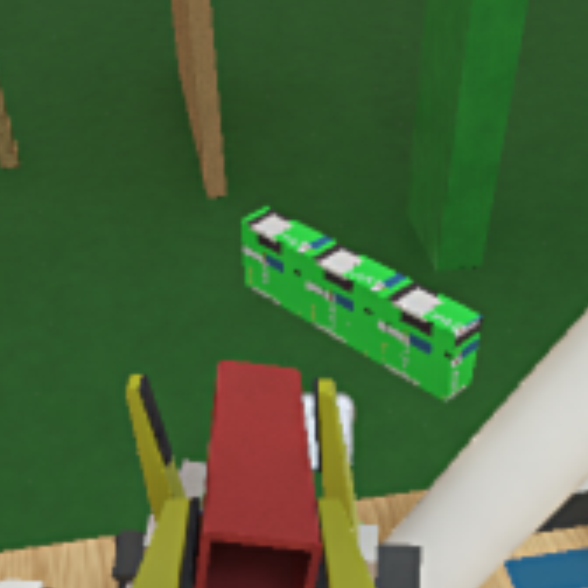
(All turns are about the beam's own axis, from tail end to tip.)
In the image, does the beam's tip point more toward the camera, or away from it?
away
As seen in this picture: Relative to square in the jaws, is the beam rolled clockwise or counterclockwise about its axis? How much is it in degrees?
8° clockwise
